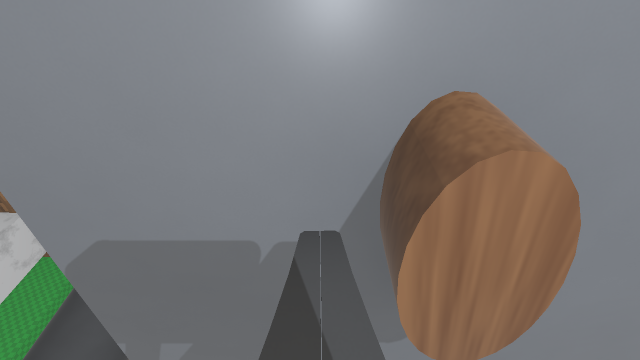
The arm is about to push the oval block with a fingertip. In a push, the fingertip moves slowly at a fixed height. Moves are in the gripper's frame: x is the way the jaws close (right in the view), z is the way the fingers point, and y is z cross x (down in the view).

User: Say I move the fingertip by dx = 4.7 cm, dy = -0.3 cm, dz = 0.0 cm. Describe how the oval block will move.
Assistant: It slides, and turns clockwise by about 25° (seen from above).

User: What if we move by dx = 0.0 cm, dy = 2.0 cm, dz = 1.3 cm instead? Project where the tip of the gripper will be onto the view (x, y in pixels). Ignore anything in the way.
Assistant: (320, 244)

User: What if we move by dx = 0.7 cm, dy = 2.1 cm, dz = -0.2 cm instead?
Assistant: (341, 279)

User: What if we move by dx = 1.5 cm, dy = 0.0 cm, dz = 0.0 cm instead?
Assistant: (366, 234)
